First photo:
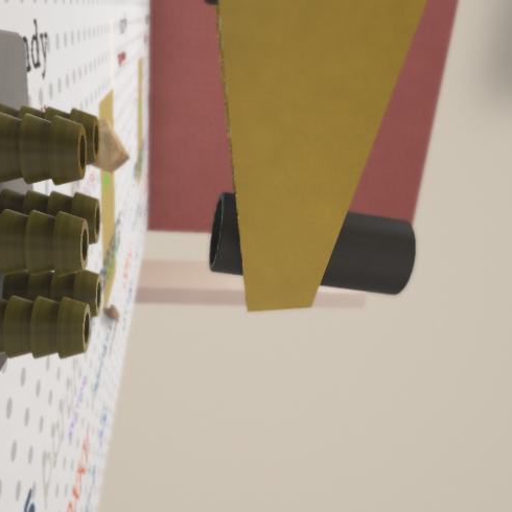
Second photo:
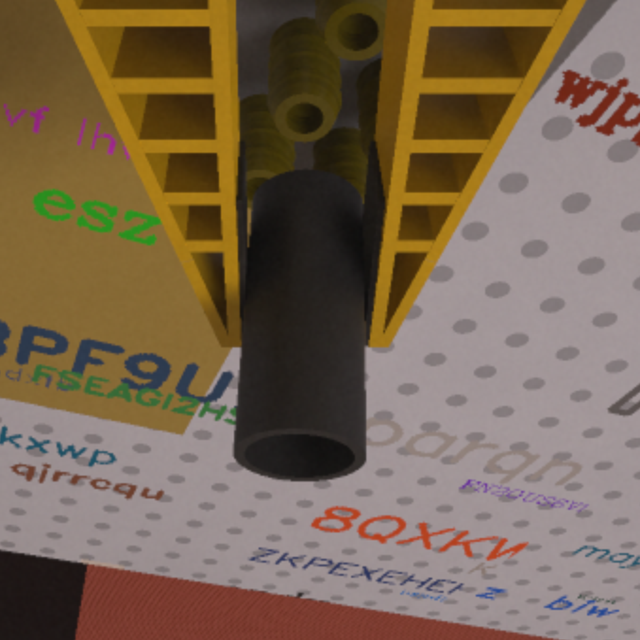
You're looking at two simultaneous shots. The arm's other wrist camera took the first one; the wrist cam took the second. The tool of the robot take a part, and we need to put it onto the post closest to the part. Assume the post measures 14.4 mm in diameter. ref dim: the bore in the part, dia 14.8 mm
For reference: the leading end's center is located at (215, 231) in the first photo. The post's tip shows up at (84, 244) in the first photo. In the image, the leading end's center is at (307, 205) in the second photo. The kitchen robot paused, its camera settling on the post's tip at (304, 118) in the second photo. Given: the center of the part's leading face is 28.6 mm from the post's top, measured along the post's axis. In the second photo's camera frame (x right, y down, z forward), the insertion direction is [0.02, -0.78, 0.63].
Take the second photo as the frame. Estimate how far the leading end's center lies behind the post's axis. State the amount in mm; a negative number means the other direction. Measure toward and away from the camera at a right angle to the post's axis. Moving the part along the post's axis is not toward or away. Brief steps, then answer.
The second photo: leading end at (307, 205), post at (304, 118)
The first photo: leading end at (215, 231), post at (84, 244)
Let g be the gap along the axis, d the offset away from the second photo's camera, and s the offset to the right in the second photo
s ≈ 0.5 mm
In the second photo it looks 13.7 mm out along the axis: 0.62 g + 0.79 d = 13.7
In the first photo it looks 27.8 mm out along the axis: 0.99 g + 0.11 d + 0.11 s = 27.8
Solving: g = 28.6 mm, d = -5.1 mm
Final answer: -5.1
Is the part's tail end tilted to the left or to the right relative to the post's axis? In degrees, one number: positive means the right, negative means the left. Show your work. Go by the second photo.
Leading end at (307, 205)
30 mm back along its center line: (302, 368)
If it were straight, that would be at (308, 355)
The difference has a component of 5.9 px to the left
At about 7.08 px/mm, that's 5.9 / 7.08 = 0.8 mm
Its tail end leans asin(0.8 / 30) = 2° that way, so its leading end points to the right
Final answer: -2
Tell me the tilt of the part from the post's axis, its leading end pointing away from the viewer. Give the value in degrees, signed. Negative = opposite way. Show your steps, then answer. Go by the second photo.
If it were straight, the part would be seen about 44° from end-on
It's seen about 50° from end-on
Its tail end leans 50 - 44 = 6° away from the viewer, so its leading end points toward the viewer
Final answer: -6
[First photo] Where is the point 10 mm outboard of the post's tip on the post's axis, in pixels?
(130, 246)
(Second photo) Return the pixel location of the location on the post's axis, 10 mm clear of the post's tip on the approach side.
(304, 153)
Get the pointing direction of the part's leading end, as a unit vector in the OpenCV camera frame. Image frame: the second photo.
[0.05, -0.84, 0.54]
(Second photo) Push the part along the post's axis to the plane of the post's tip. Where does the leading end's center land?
(307, 96)
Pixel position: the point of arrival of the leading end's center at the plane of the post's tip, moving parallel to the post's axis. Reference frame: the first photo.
(82, 226)
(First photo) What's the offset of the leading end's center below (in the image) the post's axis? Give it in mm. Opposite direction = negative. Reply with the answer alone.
-4.0
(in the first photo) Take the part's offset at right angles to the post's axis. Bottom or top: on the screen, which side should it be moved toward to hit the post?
bottom
